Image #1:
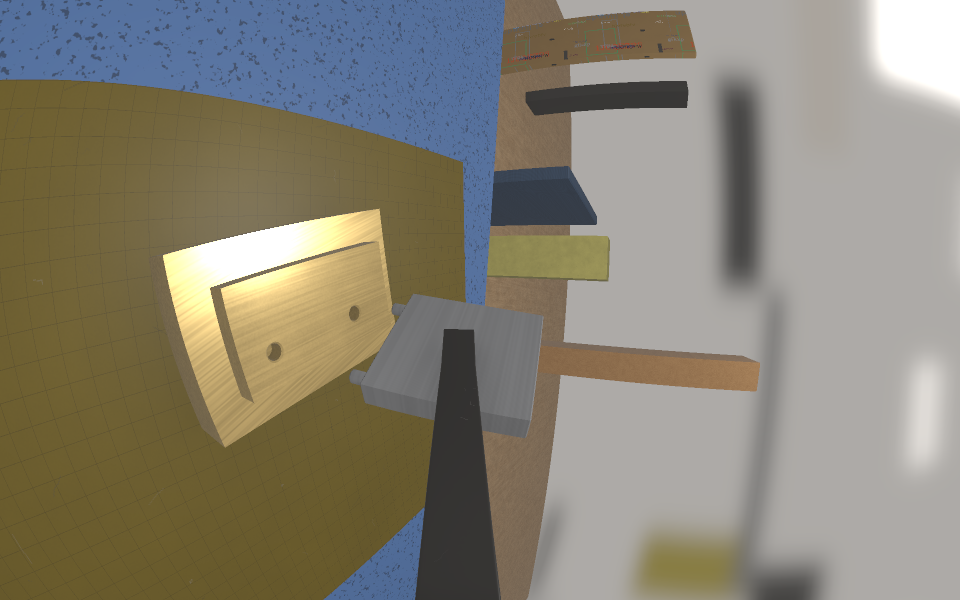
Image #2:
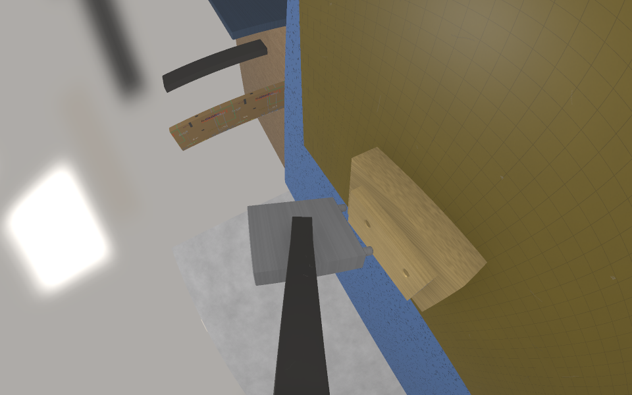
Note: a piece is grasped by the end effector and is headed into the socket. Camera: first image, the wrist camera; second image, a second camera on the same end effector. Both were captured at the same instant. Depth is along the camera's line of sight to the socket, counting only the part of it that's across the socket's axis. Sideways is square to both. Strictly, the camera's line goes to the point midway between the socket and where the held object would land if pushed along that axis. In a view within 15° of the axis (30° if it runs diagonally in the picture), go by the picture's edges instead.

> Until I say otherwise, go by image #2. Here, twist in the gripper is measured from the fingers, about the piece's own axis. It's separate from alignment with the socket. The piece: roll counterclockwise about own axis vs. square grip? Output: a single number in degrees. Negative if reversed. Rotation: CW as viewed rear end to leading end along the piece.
1
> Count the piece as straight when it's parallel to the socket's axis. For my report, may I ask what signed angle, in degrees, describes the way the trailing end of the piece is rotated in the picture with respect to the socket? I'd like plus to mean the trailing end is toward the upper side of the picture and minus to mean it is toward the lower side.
+19°
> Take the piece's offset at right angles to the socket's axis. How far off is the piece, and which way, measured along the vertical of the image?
22 mm toward the top
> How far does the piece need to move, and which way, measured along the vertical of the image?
22 mm toward the bottom
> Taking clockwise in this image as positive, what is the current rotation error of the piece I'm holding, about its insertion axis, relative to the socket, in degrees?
-16°
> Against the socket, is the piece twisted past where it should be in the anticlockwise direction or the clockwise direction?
anticlockwise
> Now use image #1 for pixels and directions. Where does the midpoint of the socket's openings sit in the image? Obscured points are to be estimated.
[318, 331]
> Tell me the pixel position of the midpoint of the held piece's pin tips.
[374, 339]
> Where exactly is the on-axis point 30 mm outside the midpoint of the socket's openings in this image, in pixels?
[372, 340]
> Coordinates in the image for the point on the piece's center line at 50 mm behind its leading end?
[490, 362]
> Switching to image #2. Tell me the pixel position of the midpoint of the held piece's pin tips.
[357, 227]
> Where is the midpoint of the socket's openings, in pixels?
[386, 247]
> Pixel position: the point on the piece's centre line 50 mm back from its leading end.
[280, 237]
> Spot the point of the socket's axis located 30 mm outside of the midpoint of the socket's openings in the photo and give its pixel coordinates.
[348, 270]
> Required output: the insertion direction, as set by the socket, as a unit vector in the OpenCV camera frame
[0.87, -0.42, 0.25]
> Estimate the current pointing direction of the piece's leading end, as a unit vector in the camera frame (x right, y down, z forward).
[0.96, -0.10, 0.25]
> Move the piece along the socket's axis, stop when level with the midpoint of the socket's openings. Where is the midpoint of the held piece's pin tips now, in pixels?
[371, 219]
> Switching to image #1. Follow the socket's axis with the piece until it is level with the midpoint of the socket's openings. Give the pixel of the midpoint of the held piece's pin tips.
[355, 336]
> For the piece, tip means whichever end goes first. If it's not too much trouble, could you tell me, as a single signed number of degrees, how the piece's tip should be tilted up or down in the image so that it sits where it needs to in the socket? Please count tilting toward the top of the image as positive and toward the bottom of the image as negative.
-3°
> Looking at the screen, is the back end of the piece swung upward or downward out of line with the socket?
downward
